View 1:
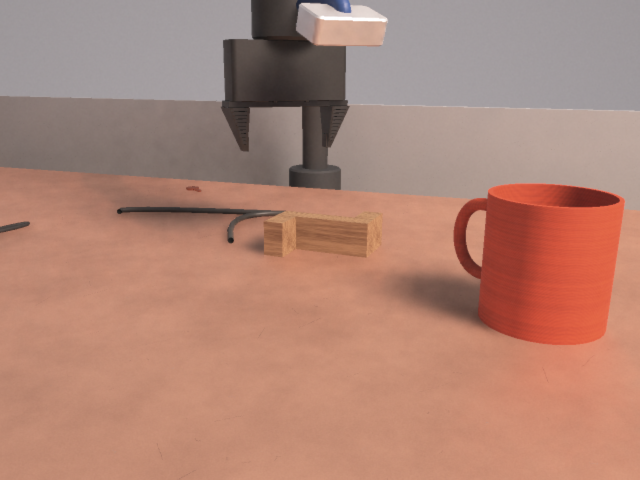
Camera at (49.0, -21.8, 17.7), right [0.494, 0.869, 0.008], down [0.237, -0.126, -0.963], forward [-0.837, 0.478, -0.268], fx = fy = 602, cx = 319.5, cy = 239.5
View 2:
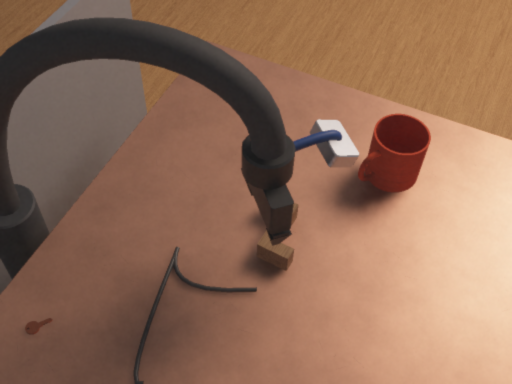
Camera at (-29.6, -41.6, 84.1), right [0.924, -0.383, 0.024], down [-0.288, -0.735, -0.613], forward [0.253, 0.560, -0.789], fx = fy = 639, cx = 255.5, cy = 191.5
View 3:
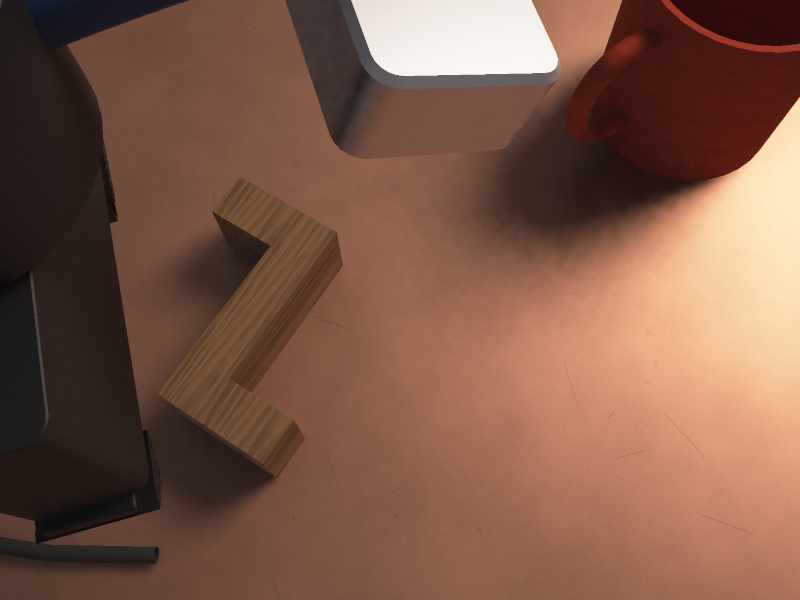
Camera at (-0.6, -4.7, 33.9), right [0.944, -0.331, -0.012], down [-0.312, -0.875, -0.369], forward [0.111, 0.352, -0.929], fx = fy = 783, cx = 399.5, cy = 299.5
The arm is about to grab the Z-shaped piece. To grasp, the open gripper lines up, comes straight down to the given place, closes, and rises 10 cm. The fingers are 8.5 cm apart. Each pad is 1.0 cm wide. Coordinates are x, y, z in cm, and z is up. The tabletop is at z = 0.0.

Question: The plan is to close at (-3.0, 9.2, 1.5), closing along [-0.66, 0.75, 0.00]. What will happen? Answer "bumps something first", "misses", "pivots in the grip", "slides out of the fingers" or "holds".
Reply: holds
